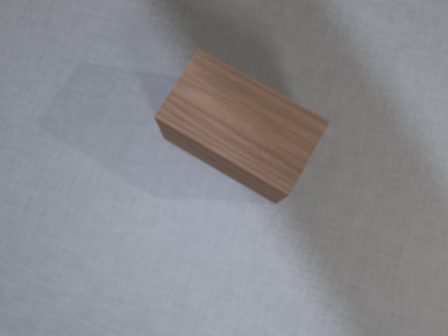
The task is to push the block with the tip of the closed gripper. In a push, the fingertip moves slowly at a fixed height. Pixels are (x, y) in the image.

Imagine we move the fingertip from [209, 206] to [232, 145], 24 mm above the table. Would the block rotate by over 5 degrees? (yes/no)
no
